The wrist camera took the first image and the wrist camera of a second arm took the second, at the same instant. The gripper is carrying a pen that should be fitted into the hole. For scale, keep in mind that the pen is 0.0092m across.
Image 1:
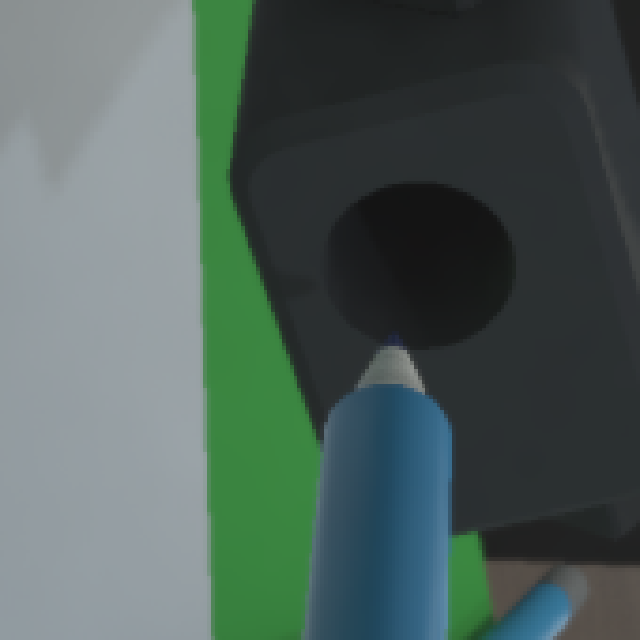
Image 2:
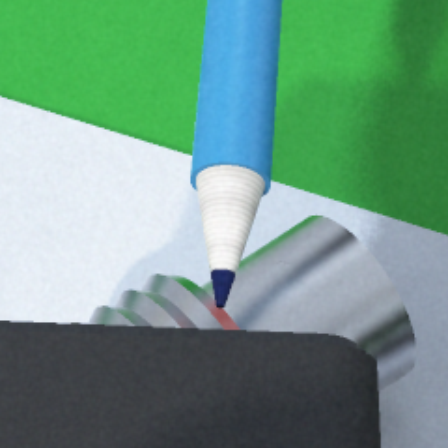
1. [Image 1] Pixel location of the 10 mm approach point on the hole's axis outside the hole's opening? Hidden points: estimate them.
(416, 332)

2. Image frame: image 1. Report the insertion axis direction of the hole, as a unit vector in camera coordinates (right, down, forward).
[0.07, -0.53, 0.84]

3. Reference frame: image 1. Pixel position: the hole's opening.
(418, 267)

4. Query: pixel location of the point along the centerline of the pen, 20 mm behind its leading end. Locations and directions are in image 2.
(233, 147)

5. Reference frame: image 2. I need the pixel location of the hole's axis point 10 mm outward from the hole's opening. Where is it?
(222, 298)

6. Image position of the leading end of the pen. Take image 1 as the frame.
(393, 338)

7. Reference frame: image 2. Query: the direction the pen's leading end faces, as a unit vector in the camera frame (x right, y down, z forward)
[-0.10, 0.84, -0.54]

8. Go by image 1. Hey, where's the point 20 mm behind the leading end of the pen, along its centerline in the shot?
(385, 472)

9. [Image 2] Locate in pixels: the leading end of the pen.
(220, 306)

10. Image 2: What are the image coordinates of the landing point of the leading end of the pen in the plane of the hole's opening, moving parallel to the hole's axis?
(219, 393)

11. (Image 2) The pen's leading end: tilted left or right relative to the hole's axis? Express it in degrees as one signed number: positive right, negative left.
-3

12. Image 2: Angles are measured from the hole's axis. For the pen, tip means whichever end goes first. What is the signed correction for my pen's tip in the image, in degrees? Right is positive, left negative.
3°

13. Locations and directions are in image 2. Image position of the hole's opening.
(220, 386)

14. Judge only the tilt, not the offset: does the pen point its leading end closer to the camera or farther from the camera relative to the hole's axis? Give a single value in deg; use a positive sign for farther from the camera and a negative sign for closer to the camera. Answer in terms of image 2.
0

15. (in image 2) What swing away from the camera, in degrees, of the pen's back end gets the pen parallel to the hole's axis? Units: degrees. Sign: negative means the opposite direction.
0

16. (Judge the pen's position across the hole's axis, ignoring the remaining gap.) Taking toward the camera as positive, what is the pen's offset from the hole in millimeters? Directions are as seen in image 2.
-1.8 mm

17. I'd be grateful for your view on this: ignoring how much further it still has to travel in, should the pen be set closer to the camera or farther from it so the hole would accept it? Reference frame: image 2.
closer

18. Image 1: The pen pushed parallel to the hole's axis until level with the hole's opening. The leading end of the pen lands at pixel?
(396, 273)
